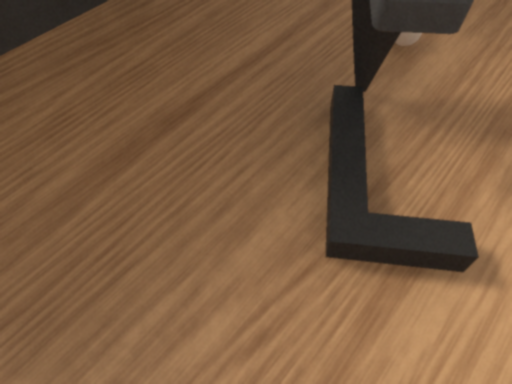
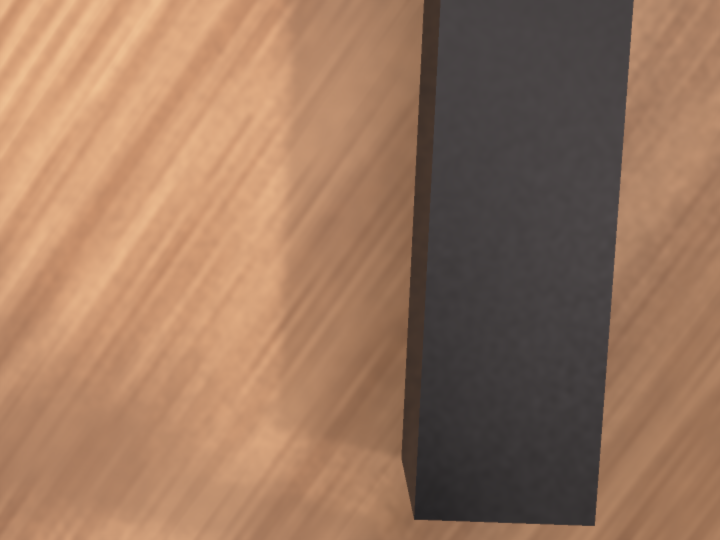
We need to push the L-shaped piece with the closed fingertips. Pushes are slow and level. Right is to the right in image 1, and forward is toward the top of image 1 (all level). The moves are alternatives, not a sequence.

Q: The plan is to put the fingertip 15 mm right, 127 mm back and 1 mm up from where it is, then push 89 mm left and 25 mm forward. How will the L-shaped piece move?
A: It slides along with almost no turn.

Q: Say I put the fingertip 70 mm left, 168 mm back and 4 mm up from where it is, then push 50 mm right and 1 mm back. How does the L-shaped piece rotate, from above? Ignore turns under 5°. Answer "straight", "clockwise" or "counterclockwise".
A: counterclockwise

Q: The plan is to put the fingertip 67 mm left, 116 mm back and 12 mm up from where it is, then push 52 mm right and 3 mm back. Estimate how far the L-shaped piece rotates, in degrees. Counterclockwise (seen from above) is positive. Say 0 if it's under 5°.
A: 0

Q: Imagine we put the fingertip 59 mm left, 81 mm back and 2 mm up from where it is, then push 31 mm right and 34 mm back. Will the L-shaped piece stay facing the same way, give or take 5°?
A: Yes

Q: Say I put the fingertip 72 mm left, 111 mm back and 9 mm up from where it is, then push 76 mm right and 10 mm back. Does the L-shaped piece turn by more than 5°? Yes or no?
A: No

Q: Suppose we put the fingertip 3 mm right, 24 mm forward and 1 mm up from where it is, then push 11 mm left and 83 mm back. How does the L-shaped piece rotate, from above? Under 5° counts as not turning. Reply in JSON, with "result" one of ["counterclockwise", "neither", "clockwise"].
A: {"result": "neither"}

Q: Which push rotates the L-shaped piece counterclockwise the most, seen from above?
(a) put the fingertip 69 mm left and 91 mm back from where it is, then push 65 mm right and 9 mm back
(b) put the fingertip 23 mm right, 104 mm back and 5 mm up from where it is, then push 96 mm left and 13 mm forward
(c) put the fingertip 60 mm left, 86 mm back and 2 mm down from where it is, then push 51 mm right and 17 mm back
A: (b)

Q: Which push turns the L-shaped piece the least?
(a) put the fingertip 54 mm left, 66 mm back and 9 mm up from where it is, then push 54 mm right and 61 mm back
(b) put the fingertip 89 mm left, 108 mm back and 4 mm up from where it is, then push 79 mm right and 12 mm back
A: (b)
